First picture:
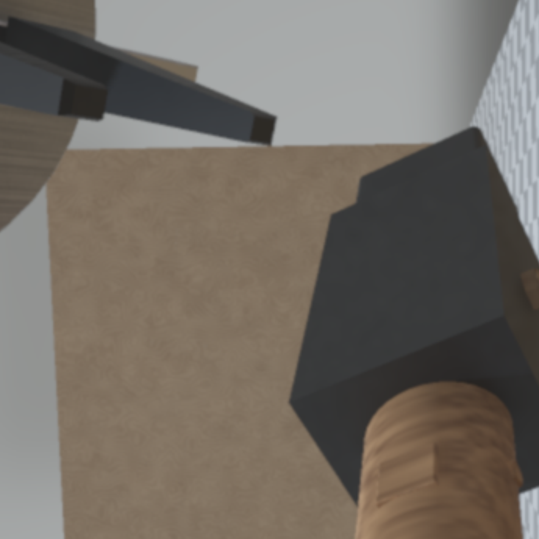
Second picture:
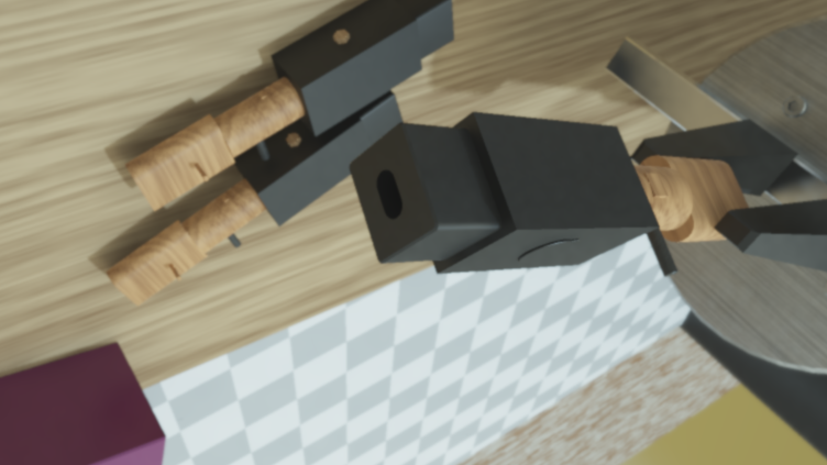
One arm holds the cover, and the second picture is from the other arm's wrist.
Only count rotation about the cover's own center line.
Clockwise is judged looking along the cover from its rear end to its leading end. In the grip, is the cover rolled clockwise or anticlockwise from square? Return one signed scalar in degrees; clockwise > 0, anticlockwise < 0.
-25

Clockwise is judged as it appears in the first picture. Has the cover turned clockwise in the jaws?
No
